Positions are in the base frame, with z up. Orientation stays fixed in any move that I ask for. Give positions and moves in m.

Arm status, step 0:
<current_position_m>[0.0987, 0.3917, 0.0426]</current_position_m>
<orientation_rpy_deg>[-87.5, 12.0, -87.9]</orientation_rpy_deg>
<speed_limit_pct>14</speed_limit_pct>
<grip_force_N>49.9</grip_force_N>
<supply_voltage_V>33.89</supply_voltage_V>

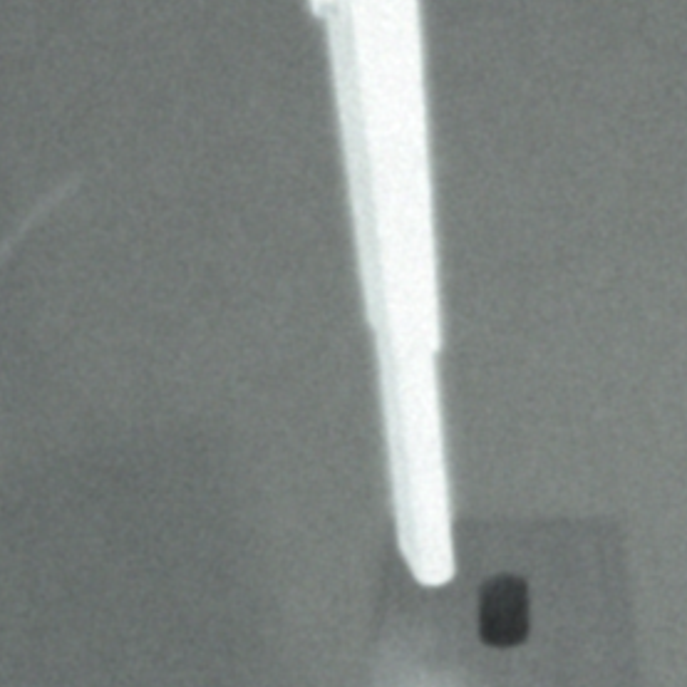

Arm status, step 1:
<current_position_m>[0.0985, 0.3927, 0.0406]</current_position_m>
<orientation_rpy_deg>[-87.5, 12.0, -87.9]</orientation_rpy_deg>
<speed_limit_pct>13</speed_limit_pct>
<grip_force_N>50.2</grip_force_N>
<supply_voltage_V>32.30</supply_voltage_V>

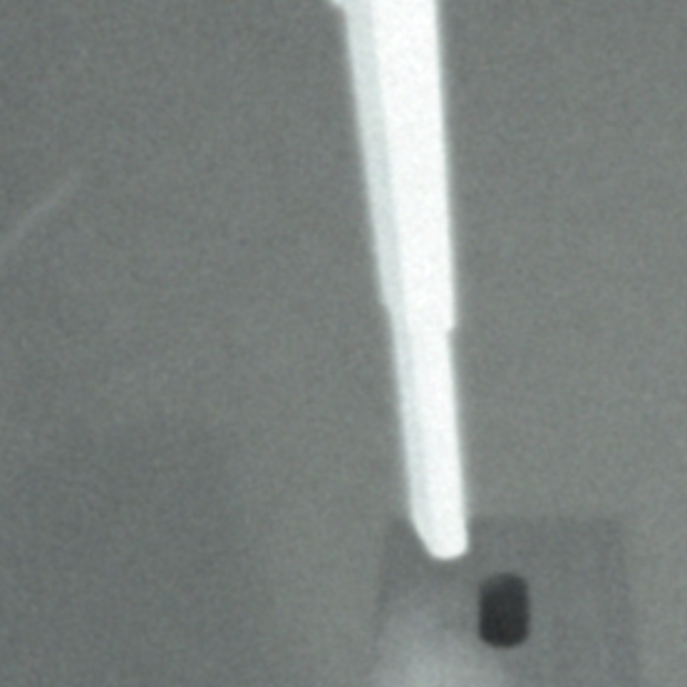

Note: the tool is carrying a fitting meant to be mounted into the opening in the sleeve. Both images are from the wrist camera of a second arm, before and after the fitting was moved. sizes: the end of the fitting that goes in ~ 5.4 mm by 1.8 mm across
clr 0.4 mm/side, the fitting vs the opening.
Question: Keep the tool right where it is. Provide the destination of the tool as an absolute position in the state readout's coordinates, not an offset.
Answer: [0.0985, 0.3927, 0.0406]

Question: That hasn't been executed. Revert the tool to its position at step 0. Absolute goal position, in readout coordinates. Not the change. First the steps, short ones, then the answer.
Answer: Now at [0.0985, 0.3927, 0.0406]
Move by [0.0002, -0.0010, 0.0020]
x: 0.0985 + 0.0002 = 0.0987
y: 0.3927 - 0.0010 = 0.3917
z: 0.0406 + 0.0020 = 0.0426
Answer: [0.0987, 0.3917, 0.0426]
